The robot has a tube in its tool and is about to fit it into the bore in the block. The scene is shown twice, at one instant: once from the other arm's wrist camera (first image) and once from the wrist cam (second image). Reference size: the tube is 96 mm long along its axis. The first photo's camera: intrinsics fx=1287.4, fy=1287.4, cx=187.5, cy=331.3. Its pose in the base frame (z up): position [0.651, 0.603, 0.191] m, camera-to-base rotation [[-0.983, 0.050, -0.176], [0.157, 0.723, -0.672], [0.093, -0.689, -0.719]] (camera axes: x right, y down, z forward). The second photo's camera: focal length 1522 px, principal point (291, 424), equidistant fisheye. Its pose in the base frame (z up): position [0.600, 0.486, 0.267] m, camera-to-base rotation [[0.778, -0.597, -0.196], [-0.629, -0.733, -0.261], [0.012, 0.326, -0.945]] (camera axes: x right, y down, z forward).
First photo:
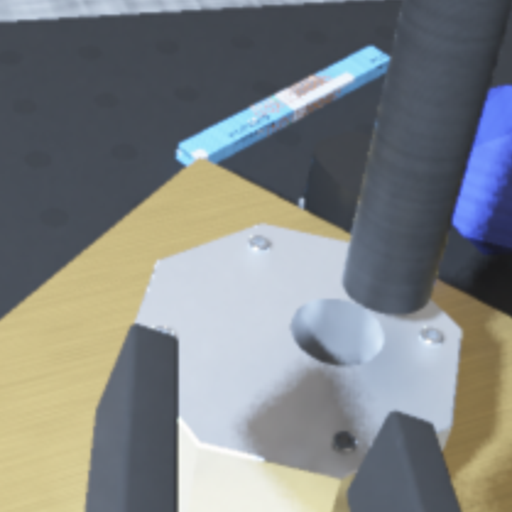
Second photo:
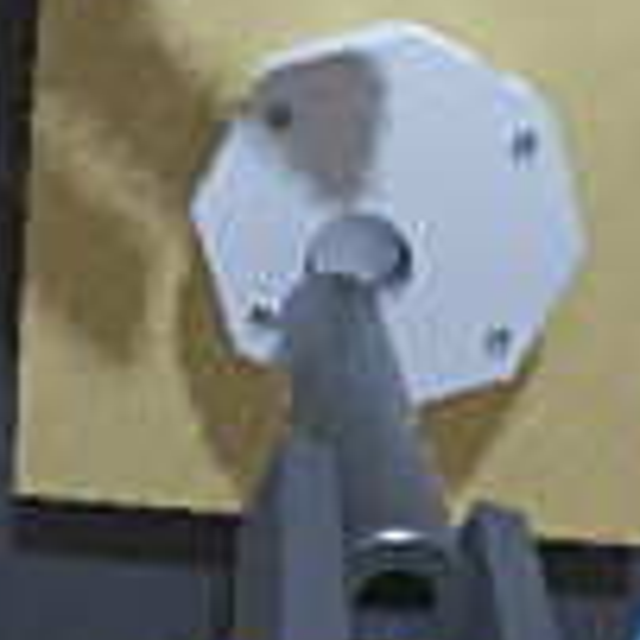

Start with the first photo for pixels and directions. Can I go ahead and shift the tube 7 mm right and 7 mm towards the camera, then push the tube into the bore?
Not yet. That move goes the wrong way. Swing the tube's rear end 5.0 degrees towards the camera, pivoting on its tip. Shift the tube 7 mm left and 7 mm towards the camera. Then slide it straight in.

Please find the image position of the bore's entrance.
(337, 331)

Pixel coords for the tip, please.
(386, 285)

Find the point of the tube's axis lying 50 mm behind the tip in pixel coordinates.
(440, 69)

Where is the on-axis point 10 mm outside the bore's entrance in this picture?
(345, 297)

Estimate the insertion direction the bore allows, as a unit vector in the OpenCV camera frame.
[-0.09, 0.69, 0.72]

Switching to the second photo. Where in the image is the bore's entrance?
(359, 264)

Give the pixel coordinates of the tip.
(330, 323)

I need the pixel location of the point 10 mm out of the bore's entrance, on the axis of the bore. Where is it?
(362, 277)

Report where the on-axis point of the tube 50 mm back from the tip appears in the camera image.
(357, 441)

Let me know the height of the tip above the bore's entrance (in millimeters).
10 mm

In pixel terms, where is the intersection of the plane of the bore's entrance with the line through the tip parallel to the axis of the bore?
(328, 309)

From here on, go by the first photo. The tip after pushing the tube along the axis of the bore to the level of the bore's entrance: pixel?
(377, 319)
